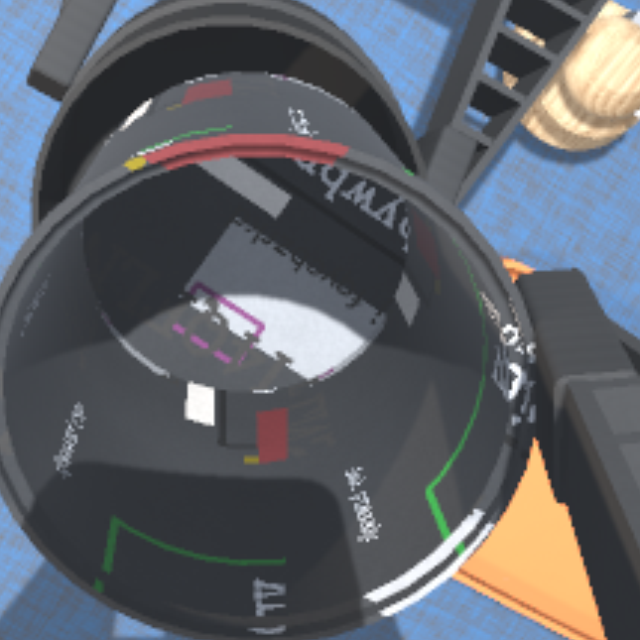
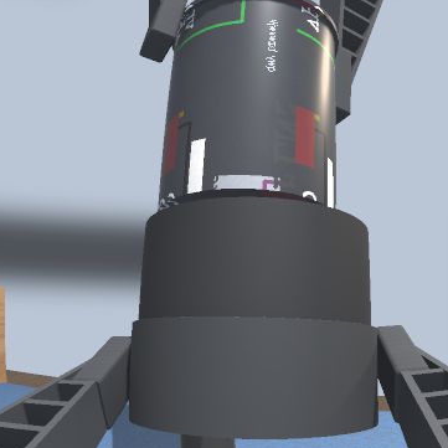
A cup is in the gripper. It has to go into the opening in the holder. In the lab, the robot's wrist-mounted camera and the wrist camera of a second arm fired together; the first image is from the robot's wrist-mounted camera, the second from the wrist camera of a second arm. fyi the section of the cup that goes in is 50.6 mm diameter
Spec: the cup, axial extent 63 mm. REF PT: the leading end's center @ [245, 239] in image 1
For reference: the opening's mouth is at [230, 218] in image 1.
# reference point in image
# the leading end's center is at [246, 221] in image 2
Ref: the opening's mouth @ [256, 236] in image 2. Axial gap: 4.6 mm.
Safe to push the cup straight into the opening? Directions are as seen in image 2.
Yes. It's lined up and straight, so guide it straight in.
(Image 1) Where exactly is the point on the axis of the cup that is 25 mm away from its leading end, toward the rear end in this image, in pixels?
[249, 292]
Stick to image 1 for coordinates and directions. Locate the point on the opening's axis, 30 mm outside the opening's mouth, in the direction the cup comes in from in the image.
[230, 278]
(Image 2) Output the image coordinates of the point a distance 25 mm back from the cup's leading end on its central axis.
[249, 142]
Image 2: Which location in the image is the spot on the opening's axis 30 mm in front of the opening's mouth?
[260, 139]
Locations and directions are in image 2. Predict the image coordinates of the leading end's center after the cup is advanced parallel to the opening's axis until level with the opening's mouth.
[246, 236]
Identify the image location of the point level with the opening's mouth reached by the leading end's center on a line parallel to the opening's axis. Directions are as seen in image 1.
[245, 231]
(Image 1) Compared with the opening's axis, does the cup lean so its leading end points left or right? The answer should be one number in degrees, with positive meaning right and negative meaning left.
0
